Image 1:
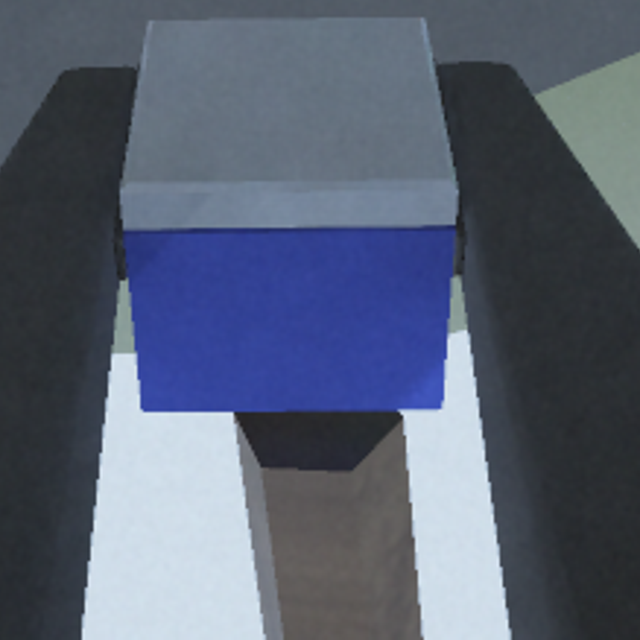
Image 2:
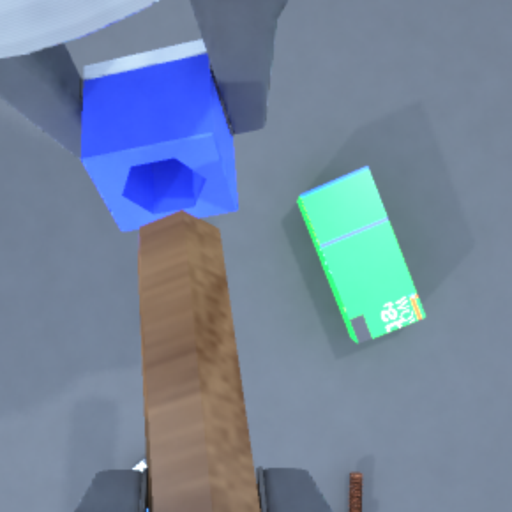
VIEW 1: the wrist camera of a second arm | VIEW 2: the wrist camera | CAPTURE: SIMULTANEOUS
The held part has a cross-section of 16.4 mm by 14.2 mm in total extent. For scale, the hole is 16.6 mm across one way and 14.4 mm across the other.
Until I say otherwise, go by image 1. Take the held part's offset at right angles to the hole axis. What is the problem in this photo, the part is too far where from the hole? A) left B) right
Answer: B
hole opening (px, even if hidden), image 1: (290, 309)

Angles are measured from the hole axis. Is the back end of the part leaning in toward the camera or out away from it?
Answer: toward

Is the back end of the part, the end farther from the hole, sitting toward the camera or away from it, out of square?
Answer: Toward the camera
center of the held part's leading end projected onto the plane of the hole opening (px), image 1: (316, 309)
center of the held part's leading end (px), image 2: (177, 245)

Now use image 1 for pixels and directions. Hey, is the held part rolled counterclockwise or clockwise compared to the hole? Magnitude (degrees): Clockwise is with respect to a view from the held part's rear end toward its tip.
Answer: 9° counterclockwise

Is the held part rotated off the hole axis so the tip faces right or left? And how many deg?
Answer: 5° left

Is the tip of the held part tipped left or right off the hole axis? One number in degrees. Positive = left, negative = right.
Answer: 5
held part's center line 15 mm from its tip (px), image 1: (331, 539)
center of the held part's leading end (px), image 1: (317, 413)
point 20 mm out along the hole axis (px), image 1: (292, 459)
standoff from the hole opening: 13.6 mm
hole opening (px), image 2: (163, 187)
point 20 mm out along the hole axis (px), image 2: (165, 276)
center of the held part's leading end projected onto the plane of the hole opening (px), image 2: (175, 185)

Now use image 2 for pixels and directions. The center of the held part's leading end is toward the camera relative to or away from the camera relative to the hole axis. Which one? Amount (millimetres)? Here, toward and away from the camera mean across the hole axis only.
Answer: 0.6 mm toward
